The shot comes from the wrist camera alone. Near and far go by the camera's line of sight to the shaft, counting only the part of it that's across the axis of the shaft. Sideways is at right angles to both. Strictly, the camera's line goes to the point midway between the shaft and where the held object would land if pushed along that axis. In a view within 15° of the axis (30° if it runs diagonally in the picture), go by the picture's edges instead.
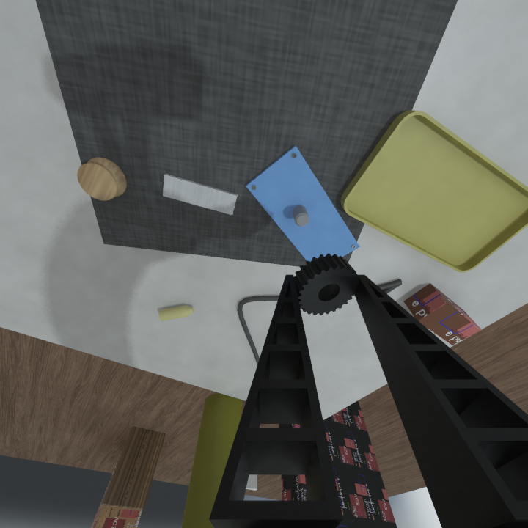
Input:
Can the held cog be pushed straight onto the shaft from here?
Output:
No. Tilt the held cog's back end 12° left and 6° to the near side, pivoting on its leading end. Shift the held cog 0.17 cm to the near side. Then slide it straight on.

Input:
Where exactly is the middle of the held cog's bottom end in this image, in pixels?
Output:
(320, 279)

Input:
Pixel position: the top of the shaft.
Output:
(302, 220)

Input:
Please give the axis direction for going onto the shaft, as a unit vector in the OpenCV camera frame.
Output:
[0.00, -0.58, 0.82]

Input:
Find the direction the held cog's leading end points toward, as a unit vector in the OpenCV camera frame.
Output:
[-0.23, -0.58, 0.78]

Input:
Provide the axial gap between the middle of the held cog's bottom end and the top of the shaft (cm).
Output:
8.45

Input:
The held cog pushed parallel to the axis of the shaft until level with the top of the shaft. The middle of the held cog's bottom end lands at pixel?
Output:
(302, 222)
